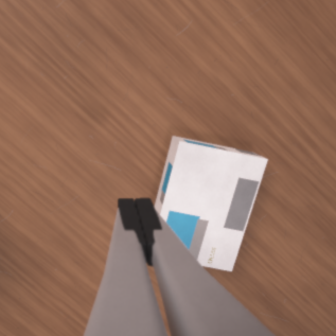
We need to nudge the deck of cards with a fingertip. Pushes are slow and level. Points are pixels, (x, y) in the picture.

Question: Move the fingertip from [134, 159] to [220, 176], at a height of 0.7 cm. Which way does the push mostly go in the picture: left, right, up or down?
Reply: right

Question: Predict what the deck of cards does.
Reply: It slides, and turns clockwise by about 40° (seen from above).
